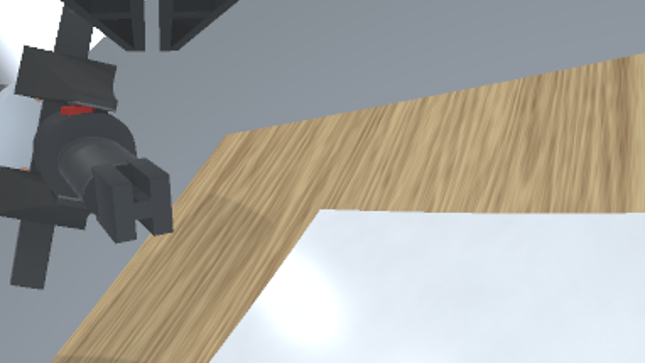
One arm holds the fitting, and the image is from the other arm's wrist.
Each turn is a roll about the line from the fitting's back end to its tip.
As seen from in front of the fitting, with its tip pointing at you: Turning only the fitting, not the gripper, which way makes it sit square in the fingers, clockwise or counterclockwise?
Clockwise
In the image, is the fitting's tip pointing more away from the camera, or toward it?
Toward
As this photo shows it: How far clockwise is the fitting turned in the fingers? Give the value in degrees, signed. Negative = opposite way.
-19
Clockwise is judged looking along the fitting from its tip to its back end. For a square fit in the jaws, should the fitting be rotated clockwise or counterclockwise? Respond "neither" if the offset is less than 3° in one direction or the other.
Clockwise
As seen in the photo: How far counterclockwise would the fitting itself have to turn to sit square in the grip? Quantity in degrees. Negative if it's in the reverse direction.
-19
